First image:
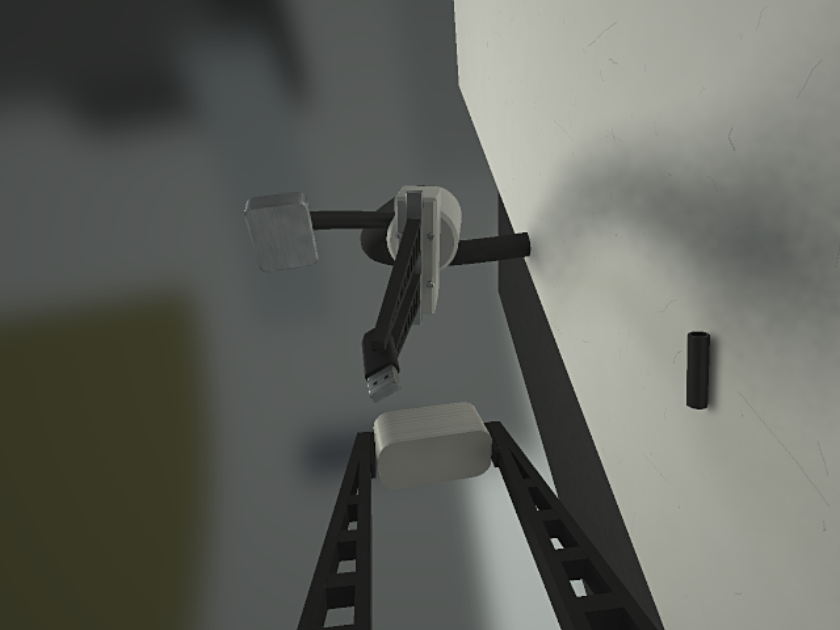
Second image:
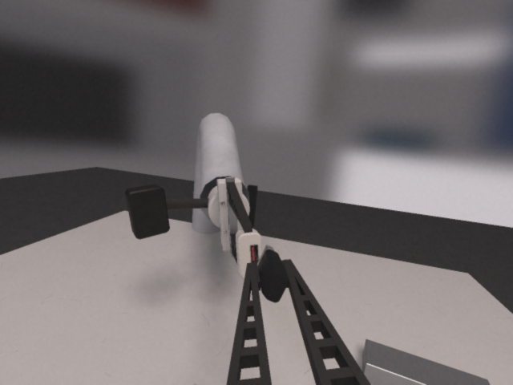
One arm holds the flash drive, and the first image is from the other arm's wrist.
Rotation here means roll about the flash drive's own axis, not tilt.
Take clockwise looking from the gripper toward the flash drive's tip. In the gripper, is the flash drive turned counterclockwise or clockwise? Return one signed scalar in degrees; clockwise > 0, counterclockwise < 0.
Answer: 30
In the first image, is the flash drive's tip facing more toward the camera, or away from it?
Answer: Toward
